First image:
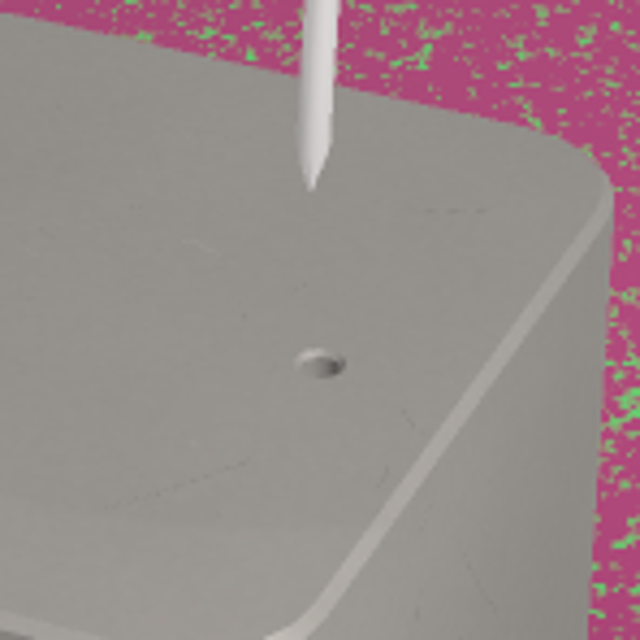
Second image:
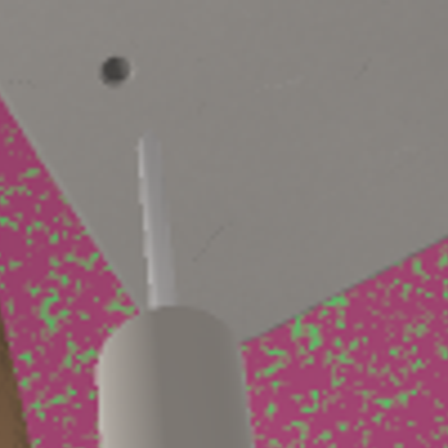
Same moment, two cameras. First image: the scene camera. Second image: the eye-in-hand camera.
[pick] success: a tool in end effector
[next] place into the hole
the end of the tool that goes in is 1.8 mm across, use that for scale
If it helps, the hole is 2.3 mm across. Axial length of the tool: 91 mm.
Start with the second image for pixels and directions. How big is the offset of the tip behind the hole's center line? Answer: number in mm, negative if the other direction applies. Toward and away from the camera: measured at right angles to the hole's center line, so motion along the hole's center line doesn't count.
+0.4
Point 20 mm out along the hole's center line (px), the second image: (146, 187)

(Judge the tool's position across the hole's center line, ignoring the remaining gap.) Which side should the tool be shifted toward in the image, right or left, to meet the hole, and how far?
Left, 1.2 mm

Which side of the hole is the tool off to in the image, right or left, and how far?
Right, 1.2 mm
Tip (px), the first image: (310, 189)
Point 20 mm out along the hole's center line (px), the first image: (324, 41)
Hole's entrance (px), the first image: (320, 363)
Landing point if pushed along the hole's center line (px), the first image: (308, 353)
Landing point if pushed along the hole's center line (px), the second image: (132, 71)
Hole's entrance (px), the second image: (118, 71)

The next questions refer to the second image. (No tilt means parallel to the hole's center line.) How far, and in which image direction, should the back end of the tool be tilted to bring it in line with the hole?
4° to the right
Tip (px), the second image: (148, 130)
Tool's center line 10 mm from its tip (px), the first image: (320, 30)
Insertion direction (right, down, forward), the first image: [-0.01, 0.74, 0.67]
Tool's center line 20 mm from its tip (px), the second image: (159, 257)

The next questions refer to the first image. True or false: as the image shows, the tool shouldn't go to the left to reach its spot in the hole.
True

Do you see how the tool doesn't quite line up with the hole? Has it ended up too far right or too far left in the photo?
It's ended up too far left.
